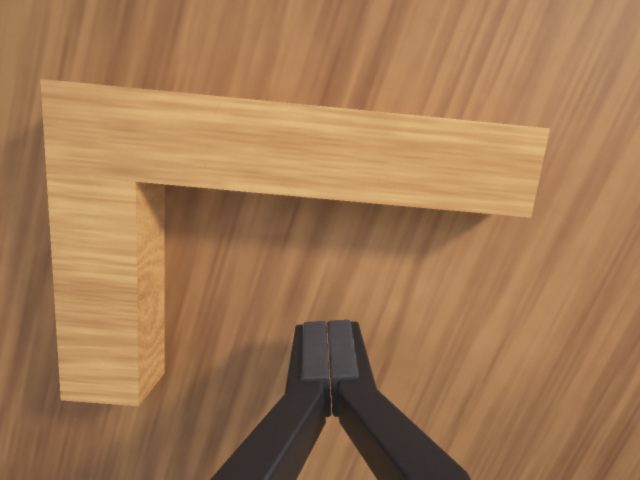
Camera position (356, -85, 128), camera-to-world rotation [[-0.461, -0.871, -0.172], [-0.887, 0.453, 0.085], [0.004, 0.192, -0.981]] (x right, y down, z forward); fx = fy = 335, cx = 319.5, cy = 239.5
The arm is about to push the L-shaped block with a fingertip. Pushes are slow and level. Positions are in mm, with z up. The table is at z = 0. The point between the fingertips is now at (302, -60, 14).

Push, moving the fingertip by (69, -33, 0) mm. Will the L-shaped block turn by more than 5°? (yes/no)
yes
